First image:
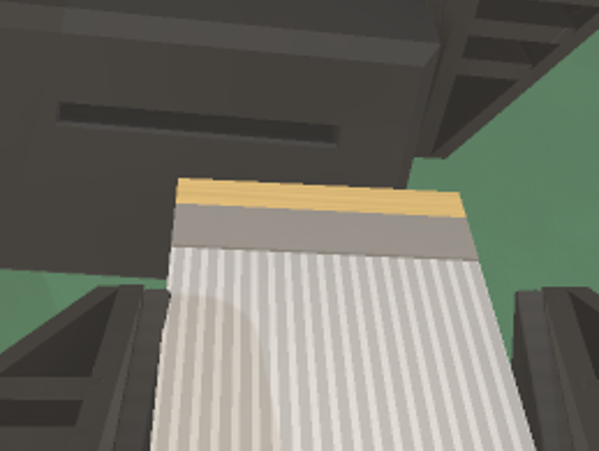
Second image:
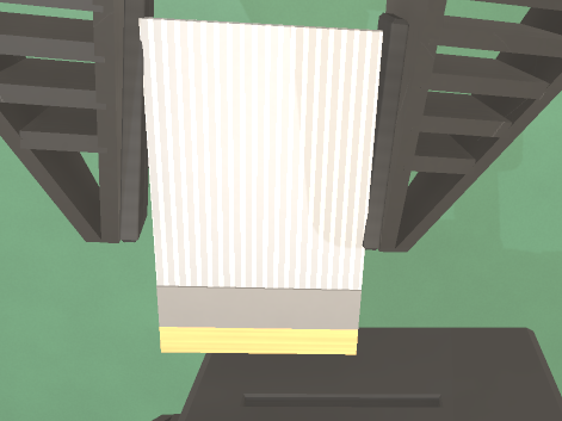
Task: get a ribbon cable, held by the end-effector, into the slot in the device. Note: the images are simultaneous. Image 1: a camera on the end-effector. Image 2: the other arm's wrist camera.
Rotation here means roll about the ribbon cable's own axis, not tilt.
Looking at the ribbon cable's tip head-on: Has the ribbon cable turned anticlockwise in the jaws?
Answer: yes
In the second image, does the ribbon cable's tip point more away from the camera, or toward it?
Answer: away
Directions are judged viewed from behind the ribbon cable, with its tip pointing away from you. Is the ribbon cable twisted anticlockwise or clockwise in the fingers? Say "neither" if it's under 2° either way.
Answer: clockwise
